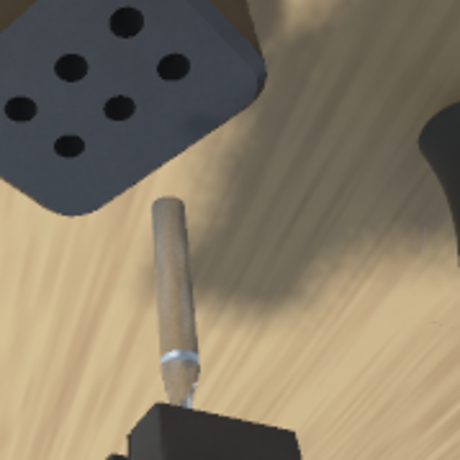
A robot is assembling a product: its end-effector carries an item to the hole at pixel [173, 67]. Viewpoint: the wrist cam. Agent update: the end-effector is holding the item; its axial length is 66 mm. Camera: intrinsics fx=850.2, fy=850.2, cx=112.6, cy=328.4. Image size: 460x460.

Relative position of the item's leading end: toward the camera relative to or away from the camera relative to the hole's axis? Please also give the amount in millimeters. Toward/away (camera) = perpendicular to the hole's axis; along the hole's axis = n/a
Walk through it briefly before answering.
Leading end at (167, 205), hole at (173, 67)
Gap along the axis ≈ 22.4 mm
Pushed straight in, it lands at (151, 109)
Its miss has a component of 36.5 px away from the camera
Scale that way ≈ 4.82 px/mm
Offset = 36.5 / 4.82 = 7.6 mm
Answer: 7.6 mm away

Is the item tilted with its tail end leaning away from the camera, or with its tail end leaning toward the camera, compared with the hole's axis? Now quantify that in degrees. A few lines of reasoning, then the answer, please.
Leading end at (167, 205)
30 mm back along its center line: (180, 367)
If it were straight, that would be at (194, 369)
The difference has a component of 4.2 px toward the camera
At about 3.98 px/mm, that's 4.2 / 3.98 = 1.1 mm
Its tail end leans asin(1.1 / 30) = 2° that way, so its leading end points away from the camera
Answer: 2 deg toward

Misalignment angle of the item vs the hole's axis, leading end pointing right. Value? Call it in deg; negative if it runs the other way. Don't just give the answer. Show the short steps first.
Leading end at (167, 205)
30 mm back along its center line: (180, 367)
If it were straight, that would be at (194, 369)
The difference has a component of 13.6 px left
At about 7.51 px/mm, that's 13.6 / 7.51 = 1.8 mm
Its tail end leans asin(1.8 / 30) = 3° that way, so its leading end points right
Answer: 3

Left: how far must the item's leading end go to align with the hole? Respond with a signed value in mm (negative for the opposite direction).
-4.8
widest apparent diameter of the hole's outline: 34 px
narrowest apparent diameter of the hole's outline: 27 px
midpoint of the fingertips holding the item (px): (186, 457)
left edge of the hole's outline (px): (157, 71)
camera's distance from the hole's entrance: 14.4 cm
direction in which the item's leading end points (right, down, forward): [-0.02, -0.80, 0.60]
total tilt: 4 deg
